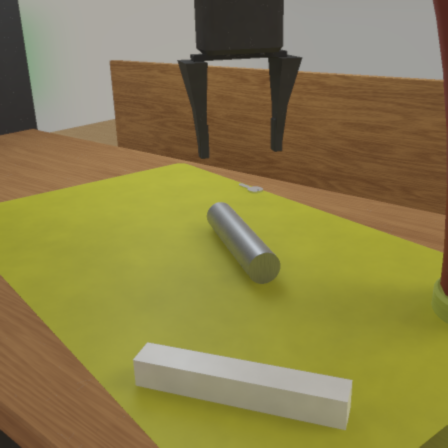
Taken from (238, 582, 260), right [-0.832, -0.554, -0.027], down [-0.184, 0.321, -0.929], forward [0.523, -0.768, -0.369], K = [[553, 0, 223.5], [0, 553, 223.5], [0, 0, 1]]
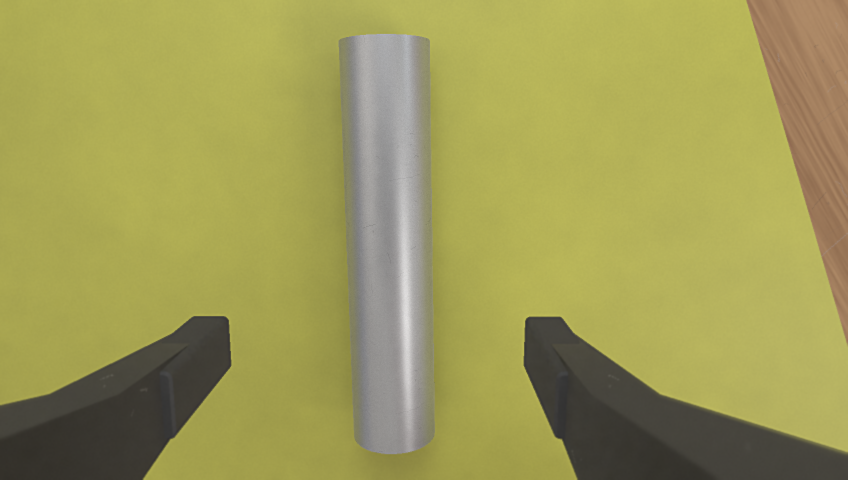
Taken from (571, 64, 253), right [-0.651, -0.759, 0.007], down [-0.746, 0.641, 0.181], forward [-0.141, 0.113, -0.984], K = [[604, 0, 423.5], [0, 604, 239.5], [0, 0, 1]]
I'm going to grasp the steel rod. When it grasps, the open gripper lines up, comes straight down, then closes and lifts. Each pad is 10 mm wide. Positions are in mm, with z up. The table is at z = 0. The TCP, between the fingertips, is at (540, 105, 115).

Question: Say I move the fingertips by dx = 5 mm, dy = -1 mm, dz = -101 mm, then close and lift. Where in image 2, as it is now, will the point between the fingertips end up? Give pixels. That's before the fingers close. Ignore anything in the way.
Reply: (388, 245)

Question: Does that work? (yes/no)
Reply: yes
